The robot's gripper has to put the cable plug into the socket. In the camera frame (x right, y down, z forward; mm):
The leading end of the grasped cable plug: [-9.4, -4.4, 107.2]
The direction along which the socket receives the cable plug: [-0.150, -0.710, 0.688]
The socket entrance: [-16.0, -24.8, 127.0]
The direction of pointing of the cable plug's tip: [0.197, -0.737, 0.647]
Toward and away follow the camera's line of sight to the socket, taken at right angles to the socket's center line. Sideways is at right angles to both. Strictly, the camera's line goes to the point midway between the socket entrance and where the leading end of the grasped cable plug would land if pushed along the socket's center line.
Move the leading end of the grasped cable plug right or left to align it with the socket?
left
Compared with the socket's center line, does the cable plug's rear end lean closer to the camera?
no
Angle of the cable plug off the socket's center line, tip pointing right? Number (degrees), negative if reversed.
20
